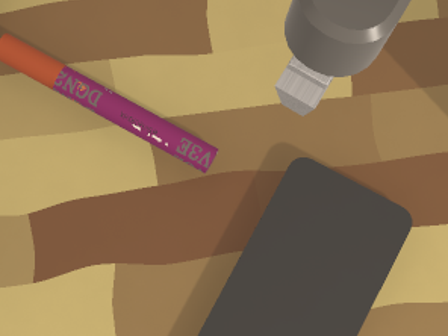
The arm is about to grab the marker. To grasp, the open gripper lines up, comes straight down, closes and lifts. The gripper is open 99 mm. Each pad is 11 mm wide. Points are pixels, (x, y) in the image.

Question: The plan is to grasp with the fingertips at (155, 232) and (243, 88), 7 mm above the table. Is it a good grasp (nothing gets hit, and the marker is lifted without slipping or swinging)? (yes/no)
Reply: yes
